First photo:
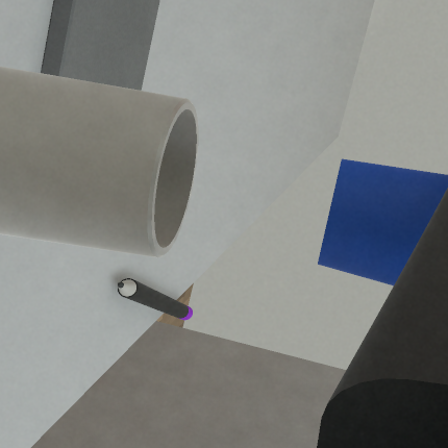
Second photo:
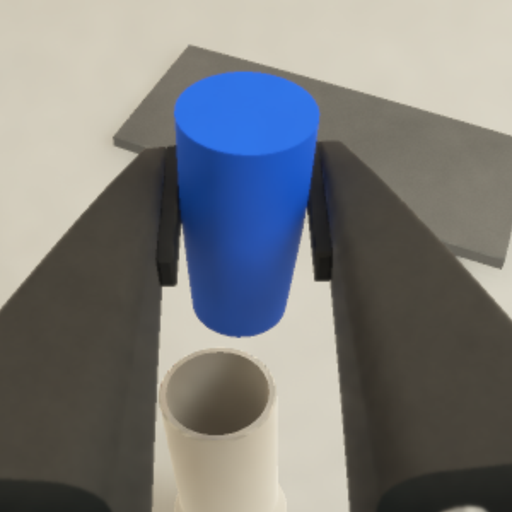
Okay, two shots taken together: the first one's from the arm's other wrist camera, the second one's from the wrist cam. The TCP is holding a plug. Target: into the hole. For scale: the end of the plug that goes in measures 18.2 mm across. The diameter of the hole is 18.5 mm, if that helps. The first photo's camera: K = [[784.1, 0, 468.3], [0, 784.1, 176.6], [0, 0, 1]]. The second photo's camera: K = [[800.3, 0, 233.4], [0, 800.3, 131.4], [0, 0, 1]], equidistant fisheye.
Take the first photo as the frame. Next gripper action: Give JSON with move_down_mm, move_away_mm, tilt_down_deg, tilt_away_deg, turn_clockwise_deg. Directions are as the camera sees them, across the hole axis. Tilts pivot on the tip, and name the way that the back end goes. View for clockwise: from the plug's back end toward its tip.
{"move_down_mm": -1.1, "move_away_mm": -6.1, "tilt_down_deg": -3, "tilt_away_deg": -2, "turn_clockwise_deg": 0}
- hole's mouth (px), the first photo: (177, 178)
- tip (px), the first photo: (329, 211)
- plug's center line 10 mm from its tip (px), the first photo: (398, 225)
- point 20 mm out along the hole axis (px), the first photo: (328, 202)
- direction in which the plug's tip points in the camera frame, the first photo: [-0.96, -0.22, -0.16]
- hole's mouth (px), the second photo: (217, 392)
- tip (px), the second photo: (239, 301)
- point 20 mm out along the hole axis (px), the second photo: (209, 320)
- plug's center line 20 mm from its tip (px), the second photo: (243, 210)
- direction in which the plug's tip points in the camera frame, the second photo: [-0.02, 0.80, 0.59]
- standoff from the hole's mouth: 20.0 mm
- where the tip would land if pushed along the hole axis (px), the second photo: (243, 373)
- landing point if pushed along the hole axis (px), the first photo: (186, 188)

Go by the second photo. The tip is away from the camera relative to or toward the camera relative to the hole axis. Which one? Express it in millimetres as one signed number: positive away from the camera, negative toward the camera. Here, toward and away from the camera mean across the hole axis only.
3.6

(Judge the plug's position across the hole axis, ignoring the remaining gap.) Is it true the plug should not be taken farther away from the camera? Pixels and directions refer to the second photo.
Yes

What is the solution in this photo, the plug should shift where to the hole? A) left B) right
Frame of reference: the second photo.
A

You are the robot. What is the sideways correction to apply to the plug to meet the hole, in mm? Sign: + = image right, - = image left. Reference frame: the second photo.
-5.0 mm
